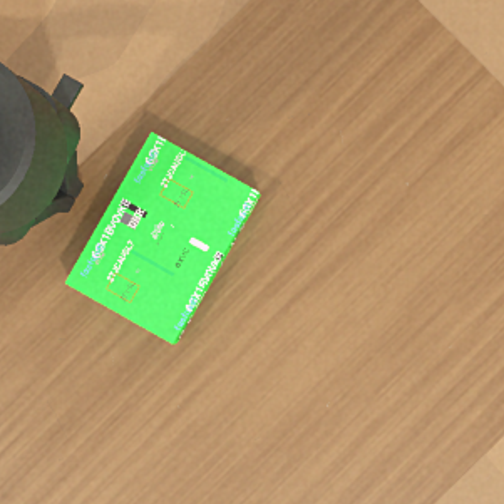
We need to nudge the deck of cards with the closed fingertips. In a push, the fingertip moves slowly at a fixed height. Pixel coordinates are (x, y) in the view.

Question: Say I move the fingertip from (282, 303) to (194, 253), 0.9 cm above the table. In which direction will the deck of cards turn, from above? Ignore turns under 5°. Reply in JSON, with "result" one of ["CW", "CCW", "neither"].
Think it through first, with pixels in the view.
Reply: In the view, it goes mostly left.
The center of mass is at (164, 238).
The push's line passes through the center of mass.
Pushing left, through the center of mass, slides it with almost no turn.
Answer: {"result": "neither"}
